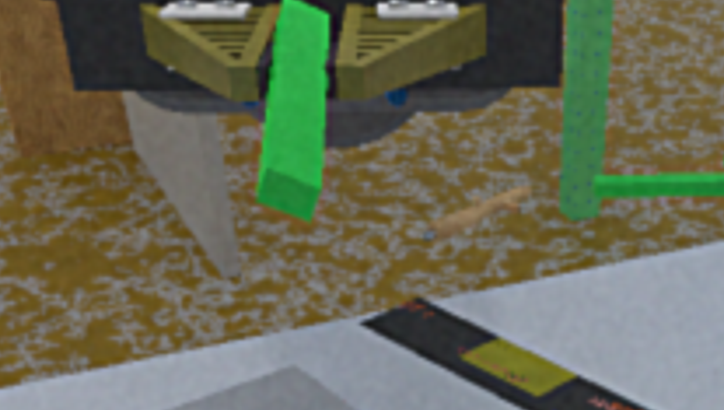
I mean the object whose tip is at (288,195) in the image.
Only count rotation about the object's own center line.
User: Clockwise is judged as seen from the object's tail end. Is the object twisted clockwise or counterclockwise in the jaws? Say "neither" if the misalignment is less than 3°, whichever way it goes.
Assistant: counterclockwise
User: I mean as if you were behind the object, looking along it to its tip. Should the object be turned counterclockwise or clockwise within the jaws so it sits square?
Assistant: clockwise
